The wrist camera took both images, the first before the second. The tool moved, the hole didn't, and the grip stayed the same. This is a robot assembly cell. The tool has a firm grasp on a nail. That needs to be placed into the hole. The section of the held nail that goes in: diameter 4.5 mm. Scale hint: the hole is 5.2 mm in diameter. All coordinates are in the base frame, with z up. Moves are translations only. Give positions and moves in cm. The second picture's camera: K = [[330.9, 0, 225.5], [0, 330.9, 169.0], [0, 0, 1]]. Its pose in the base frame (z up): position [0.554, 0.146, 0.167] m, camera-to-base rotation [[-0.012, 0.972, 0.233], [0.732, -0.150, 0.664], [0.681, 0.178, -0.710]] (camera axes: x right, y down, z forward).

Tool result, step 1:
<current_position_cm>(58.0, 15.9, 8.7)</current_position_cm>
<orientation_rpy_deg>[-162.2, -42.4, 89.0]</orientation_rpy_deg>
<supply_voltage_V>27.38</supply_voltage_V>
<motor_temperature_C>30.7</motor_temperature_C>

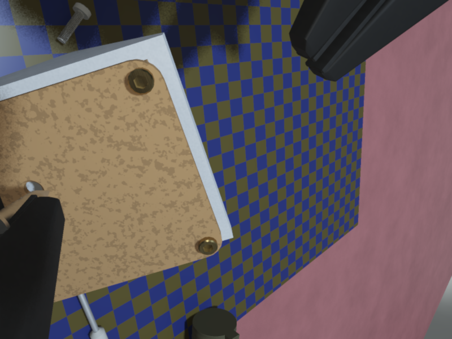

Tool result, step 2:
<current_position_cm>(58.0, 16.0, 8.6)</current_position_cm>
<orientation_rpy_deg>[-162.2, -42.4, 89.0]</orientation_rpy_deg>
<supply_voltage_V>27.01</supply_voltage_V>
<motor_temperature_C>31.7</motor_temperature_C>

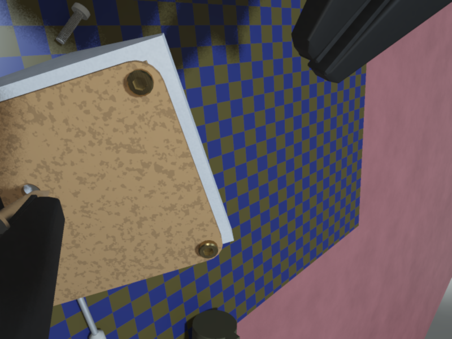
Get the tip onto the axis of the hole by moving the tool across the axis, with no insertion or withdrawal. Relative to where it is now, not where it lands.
(0.6, -0.7, -0.7)

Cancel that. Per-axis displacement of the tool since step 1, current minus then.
(0.0, 0.1, -0.1)
